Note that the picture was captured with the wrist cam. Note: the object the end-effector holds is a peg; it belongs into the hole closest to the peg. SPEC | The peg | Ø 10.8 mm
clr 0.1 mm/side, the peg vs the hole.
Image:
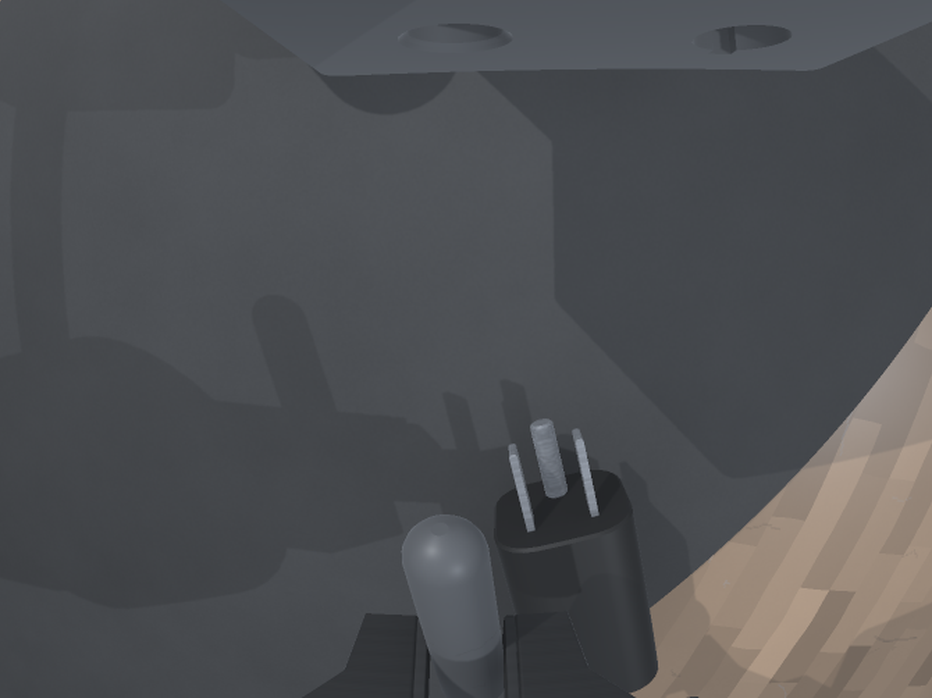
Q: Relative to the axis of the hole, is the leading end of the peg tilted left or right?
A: Left

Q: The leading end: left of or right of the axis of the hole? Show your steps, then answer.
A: Leading end at (439, 529), hole at (455, 39)
Gap along the axis ≈ 56.9 mm
Pushed straight in, it lands at (431, 37)
Its miss has a component of 23.8 px left
Scale that way ≈ 8.99 px/mm
Offset = 23.8 / 8.99 = 2.6 mm
Answer: Left

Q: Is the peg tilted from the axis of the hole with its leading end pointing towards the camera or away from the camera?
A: Towards
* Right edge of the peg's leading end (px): (448, 528)
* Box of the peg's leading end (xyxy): [430, 522, 448, 535]
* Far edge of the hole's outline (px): (454, 50)
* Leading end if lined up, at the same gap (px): (462, 524)
